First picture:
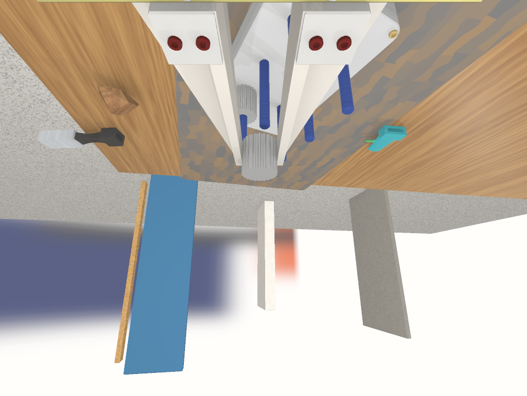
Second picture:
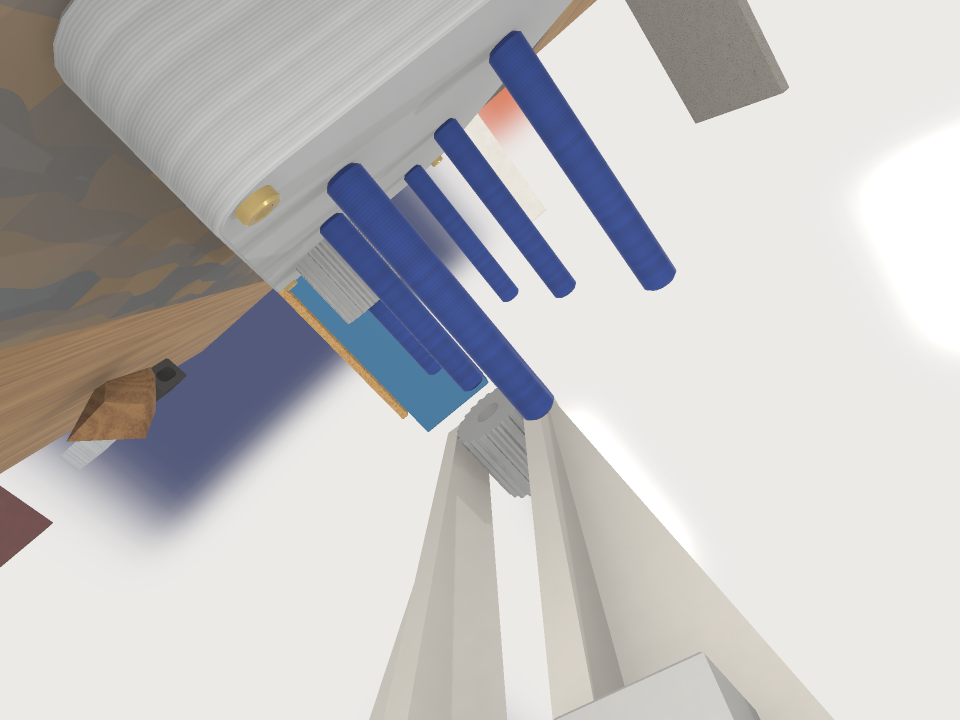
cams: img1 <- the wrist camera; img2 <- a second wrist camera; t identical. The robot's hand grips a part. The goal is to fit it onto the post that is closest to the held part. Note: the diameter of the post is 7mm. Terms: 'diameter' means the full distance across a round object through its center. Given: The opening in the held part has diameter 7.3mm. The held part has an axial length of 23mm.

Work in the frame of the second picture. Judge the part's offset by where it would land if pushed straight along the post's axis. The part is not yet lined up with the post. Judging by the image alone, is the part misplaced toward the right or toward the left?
Toward the left

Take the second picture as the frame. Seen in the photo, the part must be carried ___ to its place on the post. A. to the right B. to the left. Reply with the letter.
A

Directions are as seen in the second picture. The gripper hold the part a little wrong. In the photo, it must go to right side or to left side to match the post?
Right side

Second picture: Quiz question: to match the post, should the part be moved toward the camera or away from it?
Toward it

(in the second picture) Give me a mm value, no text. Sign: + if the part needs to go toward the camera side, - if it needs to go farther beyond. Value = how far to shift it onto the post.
3.3
